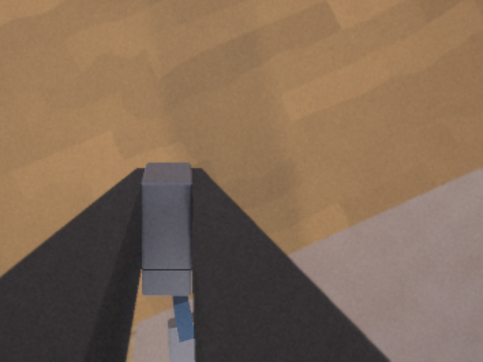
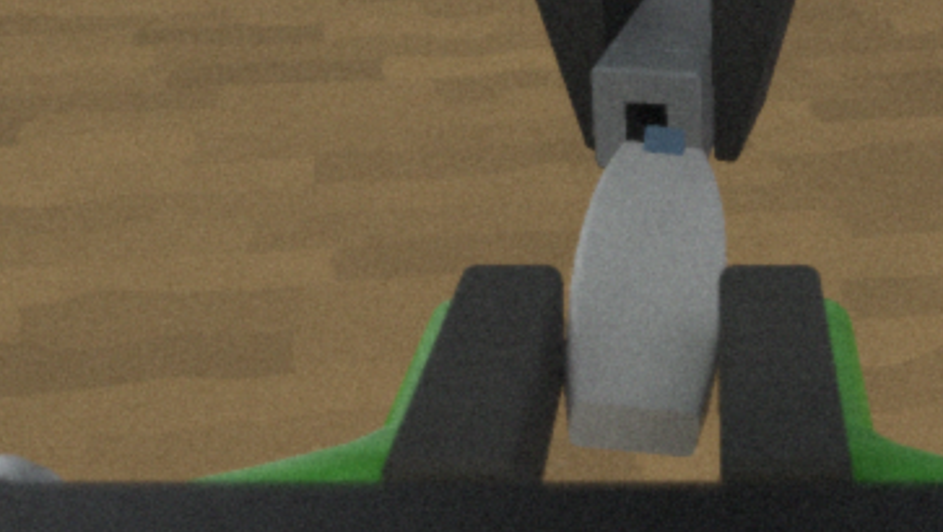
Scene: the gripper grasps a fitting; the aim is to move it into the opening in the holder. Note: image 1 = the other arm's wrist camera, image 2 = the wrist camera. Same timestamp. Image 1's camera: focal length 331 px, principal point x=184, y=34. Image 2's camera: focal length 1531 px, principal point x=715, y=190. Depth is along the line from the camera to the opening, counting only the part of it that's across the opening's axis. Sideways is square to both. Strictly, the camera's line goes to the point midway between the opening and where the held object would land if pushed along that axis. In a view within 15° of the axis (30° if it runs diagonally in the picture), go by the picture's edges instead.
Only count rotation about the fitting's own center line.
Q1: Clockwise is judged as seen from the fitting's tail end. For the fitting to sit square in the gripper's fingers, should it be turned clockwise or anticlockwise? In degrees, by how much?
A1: Anticlockwise, 6.5°

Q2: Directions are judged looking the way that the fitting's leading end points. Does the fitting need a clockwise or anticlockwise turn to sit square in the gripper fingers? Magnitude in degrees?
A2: Anticlockwise, 6.5°

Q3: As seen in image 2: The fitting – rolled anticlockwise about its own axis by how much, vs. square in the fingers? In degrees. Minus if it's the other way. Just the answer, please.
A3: -6.5
